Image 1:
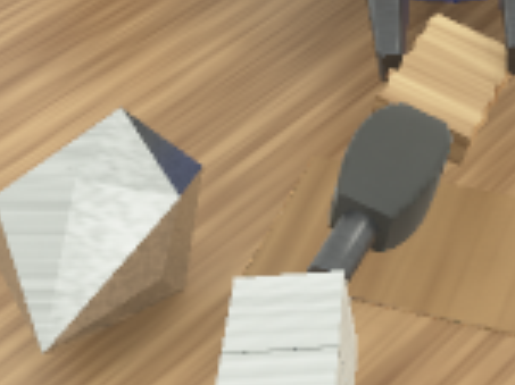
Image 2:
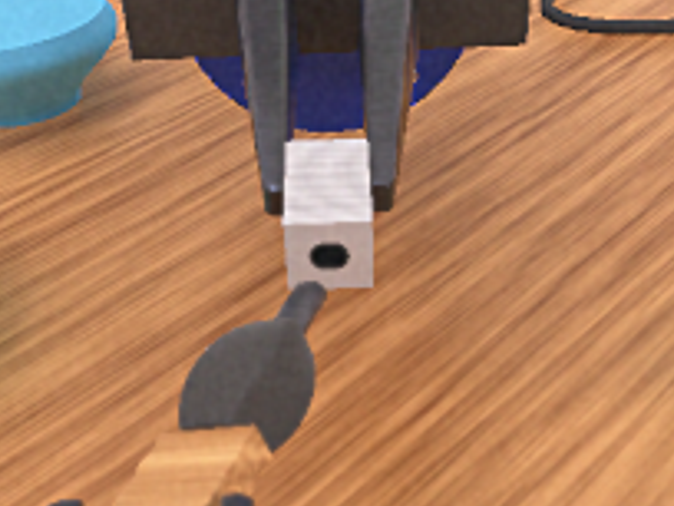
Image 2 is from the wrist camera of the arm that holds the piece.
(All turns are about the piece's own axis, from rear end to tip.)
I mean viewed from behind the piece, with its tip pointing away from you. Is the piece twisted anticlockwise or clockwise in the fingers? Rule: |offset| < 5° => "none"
Anticlockwise
